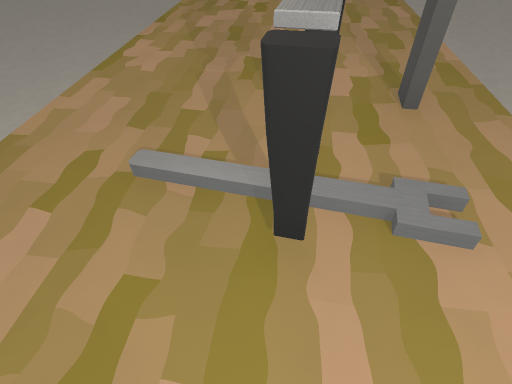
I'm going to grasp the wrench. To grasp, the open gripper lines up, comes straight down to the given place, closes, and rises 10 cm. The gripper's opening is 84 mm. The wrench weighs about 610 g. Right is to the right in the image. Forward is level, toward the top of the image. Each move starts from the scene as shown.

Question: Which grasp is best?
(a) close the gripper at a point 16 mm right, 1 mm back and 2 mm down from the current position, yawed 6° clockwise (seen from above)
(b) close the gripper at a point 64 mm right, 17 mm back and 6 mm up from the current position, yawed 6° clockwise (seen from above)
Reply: (a)

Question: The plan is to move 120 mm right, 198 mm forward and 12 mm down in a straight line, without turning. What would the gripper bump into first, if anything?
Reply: The wrench

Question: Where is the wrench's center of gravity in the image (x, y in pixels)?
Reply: (299, 188)

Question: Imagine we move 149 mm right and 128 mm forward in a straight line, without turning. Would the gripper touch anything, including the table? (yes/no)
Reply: yes

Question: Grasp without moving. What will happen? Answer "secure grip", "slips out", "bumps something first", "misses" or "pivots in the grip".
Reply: secure grip
